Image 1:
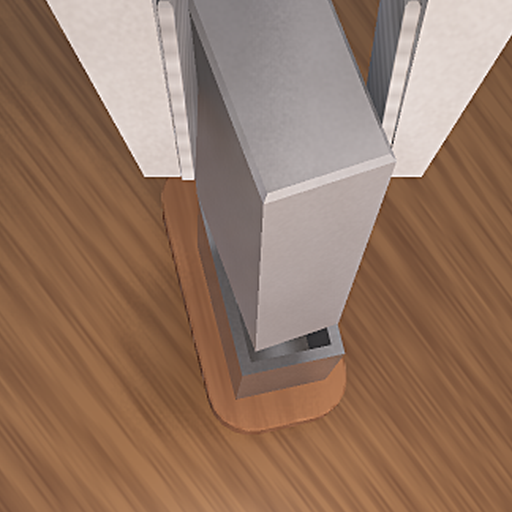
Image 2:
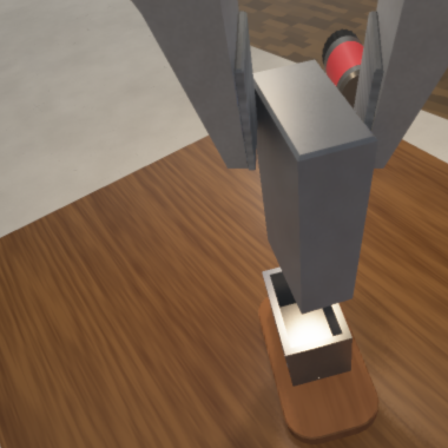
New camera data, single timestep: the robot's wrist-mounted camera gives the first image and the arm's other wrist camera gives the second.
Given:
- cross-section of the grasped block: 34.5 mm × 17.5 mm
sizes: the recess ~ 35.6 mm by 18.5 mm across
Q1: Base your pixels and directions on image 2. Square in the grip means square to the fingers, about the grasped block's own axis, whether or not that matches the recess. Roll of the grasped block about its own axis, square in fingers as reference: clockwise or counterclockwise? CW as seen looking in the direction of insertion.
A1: Counterclockwise

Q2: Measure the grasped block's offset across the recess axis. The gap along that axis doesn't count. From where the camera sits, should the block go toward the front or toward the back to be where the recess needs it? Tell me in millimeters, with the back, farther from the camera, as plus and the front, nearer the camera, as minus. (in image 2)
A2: -2.4 mm

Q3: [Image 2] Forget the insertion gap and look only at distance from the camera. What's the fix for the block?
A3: Move it toward the camera.

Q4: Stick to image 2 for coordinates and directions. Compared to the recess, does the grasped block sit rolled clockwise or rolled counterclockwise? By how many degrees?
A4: 6° counterclockwise

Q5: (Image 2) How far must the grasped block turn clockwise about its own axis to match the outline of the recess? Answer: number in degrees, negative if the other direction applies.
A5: 6

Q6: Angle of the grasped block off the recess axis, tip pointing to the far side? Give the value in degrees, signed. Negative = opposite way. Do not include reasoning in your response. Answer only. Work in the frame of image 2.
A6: 3

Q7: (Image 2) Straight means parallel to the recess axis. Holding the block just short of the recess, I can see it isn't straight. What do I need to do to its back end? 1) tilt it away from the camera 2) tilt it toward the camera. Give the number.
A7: 1
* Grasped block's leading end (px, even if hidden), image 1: (267, 260)
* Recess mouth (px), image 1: (271, 276)
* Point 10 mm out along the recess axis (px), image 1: (277, 257)
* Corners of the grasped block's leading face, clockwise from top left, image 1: (202, 199), (276, 176), (332, 322), (257, 348)
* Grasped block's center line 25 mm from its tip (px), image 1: (272, 189)
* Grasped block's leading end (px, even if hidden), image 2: (308, 269)
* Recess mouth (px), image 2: (303, 302)
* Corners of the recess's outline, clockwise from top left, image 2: (269, 274), (315, 262), (342, 333), (291, 347)
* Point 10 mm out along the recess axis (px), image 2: (301, 284)
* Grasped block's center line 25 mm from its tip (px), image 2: (308, 210)
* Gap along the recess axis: 14.2 mm
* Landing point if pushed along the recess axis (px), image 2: (310, 296)
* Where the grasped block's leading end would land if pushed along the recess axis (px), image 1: (260, 287)

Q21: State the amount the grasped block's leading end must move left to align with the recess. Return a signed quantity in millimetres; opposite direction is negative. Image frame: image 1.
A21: -1.9

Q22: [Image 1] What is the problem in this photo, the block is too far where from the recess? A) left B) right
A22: A
